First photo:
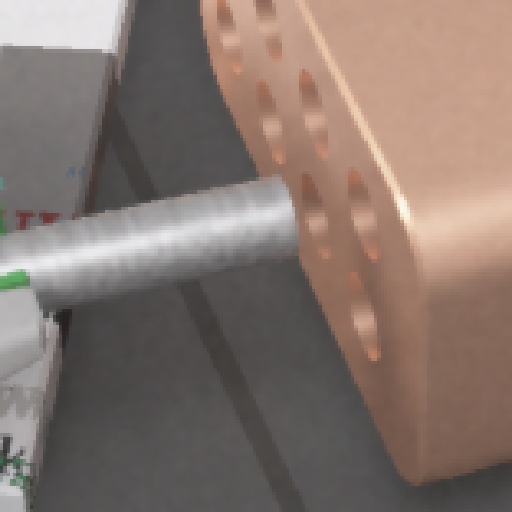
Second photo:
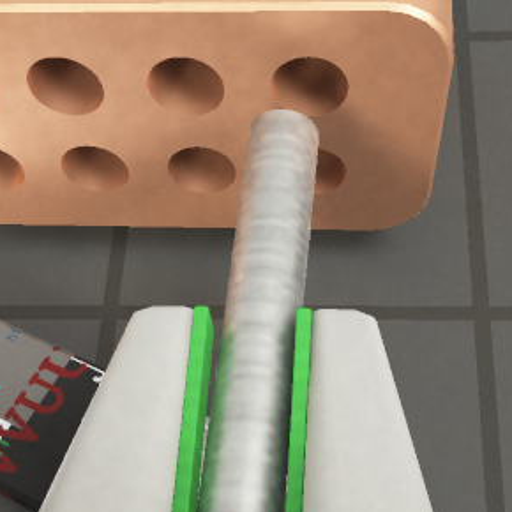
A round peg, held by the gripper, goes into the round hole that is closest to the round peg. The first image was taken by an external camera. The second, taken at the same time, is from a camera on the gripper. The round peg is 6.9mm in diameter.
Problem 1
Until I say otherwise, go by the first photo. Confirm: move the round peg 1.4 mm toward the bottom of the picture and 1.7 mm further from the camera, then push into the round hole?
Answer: No. That move goes the wrong way. Shift the round peg 1.4 mm toward the bottom of the picture and 1.7 mm nearer to the camera. Then slide it straight in.
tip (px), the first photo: (286, 216)
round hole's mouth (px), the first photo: (363, 214)
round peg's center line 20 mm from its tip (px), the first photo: (47, 268)
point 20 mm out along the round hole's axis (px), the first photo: (128, 275)
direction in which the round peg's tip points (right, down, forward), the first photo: [0.94, -0.20, 0.28]
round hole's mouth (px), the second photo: (309, 87)
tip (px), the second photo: (284, 135)
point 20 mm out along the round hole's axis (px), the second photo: (298, 253)
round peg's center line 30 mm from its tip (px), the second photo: (252, 409)
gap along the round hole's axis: 5.9 mm
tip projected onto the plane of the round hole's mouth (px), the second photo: (287, 90)
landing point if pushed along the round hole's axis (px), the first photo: (354, 198)
